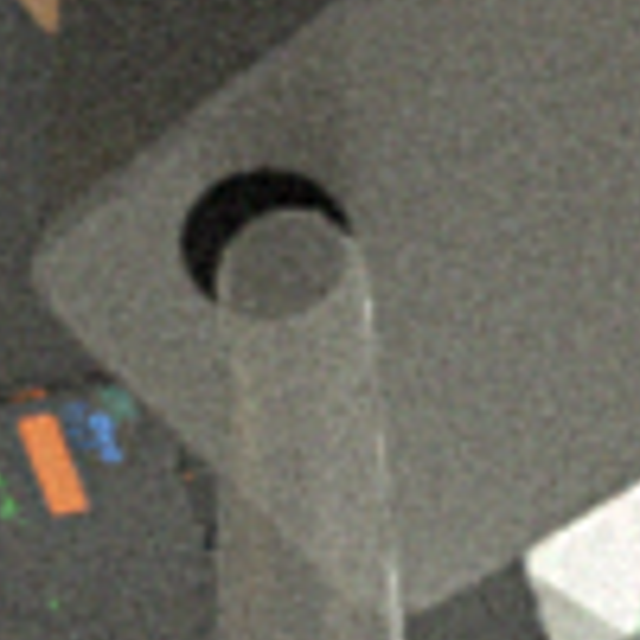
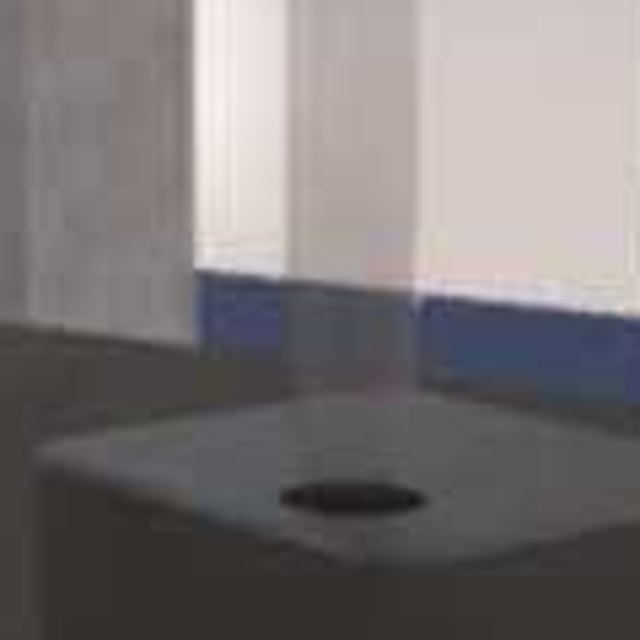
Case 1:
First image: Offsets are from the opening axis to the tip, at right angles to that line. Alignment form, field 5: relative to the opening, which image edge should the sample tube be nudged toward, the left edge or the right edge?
Left edge
